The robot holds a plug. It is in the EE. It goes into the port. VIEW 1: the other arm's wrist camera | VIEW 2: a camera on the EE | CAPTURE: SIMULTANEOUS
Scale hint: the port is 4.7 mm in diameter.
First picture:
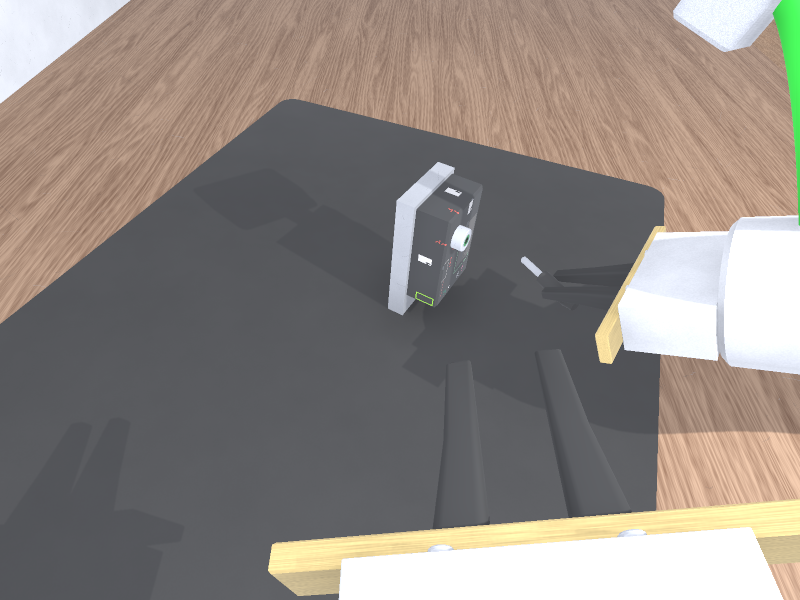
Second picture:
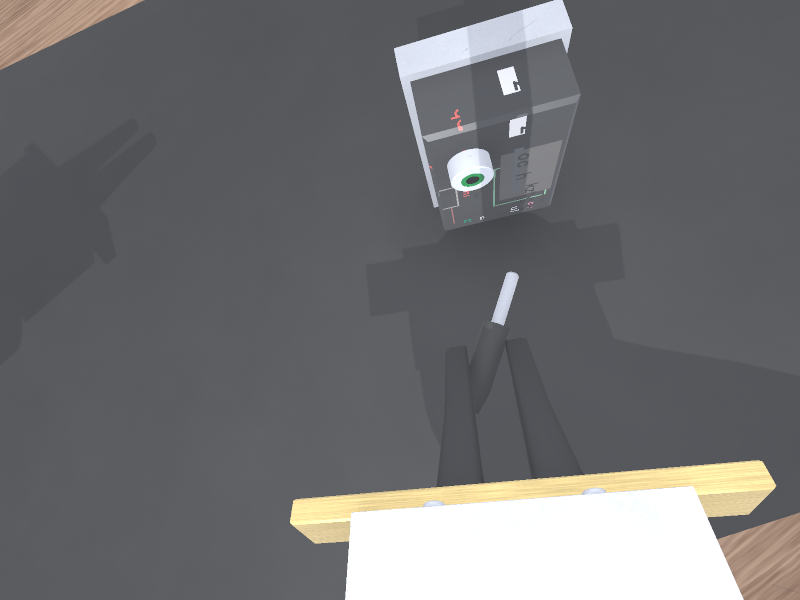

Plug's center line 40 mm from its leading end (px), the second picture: (475, 394)
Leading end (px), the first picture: (522, 258)

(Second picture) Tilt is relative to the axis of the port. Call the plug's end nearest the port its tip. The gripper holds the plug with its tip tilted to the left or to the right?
The tip is tilted to the right.

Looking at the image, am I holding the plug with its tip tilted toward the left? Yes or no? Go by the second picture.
No
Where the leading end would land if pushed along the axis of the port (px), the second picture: (488, 177)
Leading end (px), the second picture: (513, 273)
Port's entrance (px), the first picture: (466, 240)
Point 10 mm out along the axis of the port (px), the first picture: (481, 246)
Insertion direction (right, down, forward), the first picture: [-0.86, -0.40, 0.31]
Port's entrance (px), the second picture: (472, 180)
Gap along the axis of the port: 35.3 mm
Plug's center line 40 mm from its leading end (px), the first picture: (568, 300)

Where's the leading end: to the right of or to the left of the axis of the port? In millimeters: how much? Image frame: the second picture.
Right, 5.3 mm
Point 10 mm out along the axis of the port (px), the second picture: (479, 205)
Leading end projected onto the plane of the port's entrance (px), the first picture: (469, 237)

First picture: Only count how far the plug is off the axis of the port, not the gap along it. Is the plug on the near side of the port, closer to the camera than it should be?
No

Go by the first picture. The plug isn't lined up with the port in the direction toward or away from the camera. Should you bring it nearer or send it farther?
Nearer
